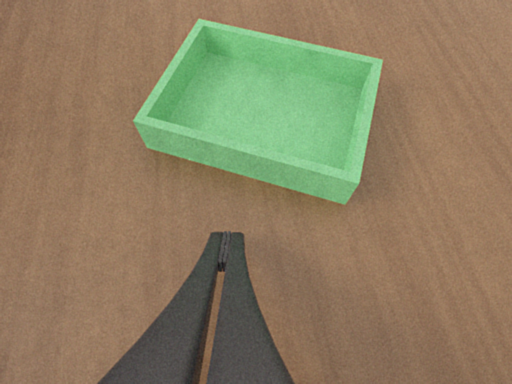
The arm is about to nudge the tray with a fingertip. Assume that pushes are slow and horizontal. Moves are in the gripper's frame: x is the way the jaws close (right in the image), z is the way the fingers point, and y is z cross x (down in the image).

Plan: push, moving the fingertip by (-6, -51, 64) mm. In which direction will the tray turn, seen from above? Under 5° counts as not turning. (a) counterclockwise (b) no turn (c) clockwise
c
